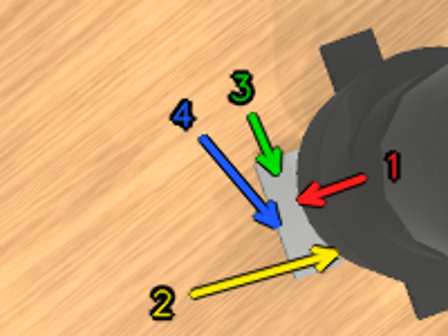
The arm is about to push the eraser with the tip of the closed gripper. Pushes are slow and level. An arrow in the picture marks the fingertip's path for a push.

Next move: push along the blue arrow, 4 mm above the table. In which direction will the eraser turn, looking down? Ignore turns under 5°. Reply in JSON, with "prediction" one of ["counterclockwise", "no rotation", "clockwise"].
{"prediction": "no rotation"}
